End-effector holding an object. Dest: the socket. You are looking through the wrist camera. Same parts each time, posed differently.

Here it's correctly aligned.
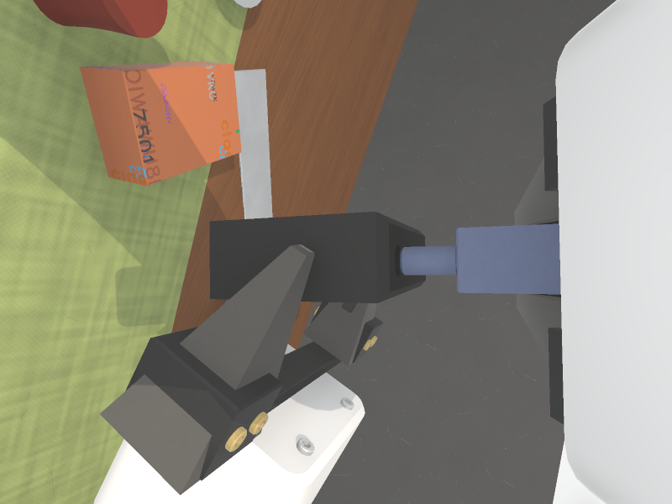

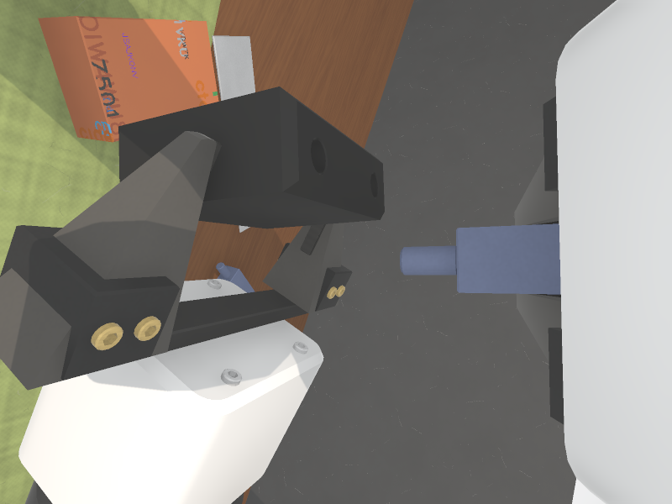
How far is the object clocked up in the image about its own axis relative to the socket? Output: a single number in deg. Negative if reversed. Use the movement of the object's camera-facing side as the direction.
0

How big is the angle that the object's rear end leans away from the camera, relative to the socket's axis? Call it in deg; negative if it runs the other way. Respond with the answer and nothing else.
+3

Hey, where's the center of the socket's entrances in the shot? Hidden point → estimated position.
[351, 173]

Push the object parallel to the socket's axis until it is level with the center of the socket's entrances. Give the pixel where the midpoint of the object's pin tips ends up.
[377, 262]

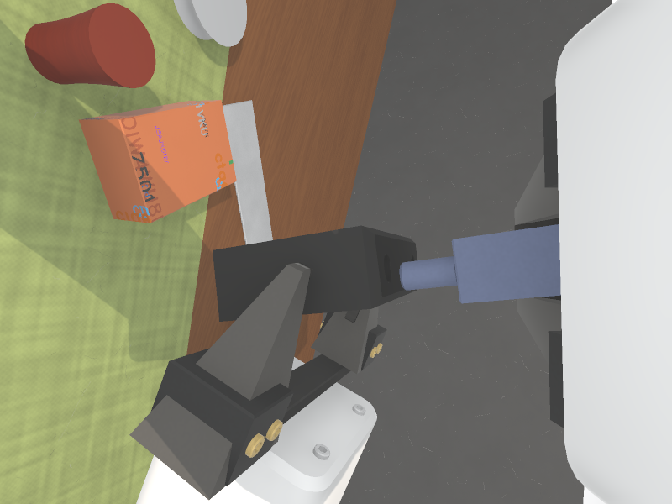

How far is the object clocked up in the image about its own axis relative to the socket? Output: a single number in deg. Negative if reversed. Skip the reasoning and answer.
0

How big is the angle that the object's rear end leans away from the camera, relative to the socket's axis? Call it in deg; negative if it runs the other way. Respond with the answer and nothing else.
0

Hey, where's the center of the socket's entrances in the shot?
[402, 267]

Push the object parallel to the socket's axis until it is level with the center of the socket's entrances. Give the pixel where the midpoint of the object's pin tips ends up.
[399, 275]

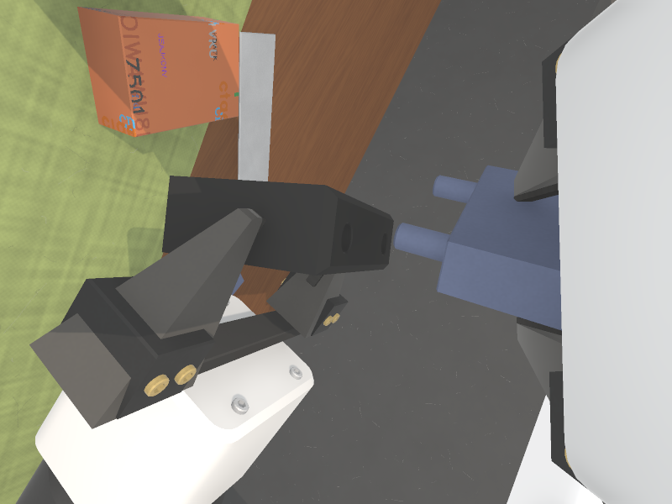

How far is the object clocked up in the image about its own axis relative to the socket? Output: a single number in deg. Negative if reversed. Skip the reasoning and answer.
-31

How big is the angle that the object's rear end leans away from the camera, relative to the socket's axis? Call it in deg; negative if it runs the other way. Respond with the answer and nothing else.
-1

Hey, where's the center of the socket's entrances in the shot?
[368, 241]

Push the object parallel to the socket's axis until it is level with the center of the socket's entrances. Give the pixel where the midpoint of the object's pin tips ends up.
[377, 203]

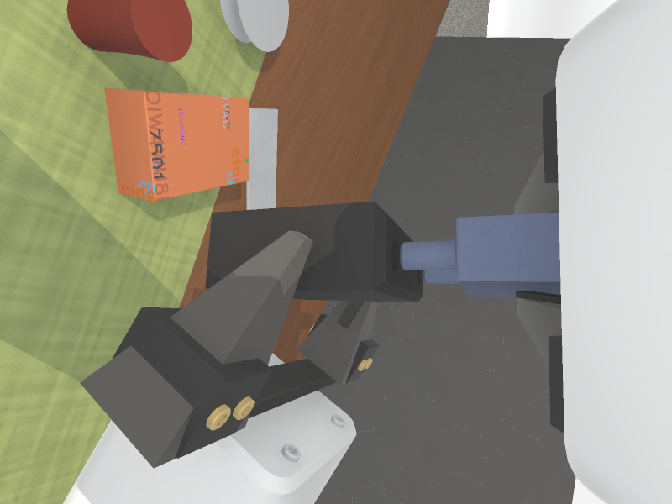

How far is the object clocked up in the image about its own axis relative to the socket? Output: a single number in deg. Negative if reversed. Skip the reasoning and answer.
0

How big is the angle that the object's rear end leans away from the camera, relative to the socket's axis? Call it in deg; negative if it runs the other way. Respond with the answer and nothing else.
0

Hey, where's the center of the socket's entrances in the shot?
[409, 266]

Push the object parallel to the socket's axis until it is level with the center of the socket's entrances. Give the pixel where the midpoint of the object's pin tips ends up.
[409, 265]

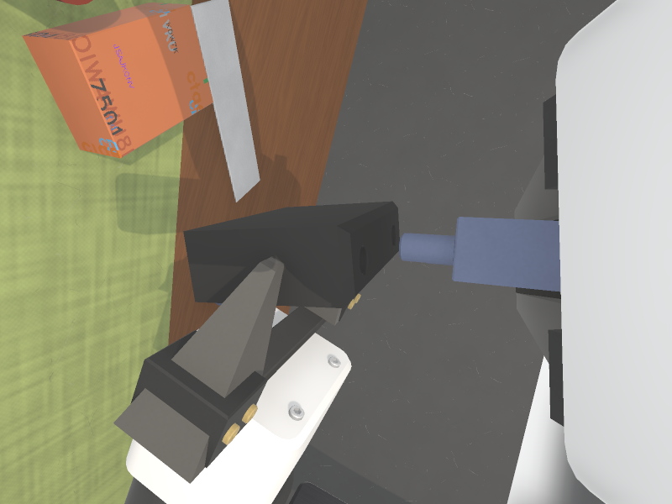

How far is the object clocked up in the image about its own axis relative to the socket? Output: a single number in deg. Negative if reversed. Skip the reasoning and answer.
+15

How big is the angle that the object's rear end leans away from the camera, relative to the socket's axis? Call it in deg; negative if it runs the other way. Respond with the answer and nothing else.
-1

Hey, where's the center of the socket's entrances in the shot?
[381, 246]

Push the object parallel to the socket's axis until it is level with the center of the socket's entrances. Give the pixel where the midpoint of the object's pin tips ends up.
[379, 250]

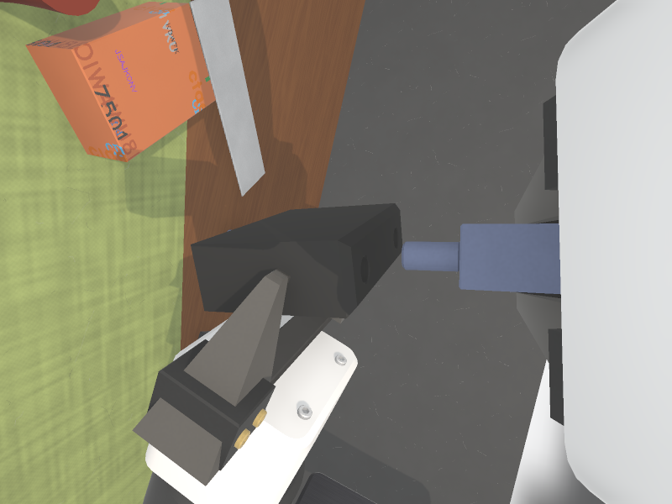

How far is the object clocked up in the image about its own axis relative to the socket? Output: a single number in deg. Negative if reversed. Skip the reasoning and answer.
+16

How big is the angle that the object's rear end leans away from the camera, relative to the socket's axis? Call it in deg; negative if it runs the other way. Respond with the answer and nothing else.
+3

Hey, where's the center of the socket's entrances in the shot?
[383, 251]

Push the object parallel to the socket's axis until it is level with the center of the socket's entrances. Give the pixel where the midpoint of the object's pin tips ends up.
[377, 256]
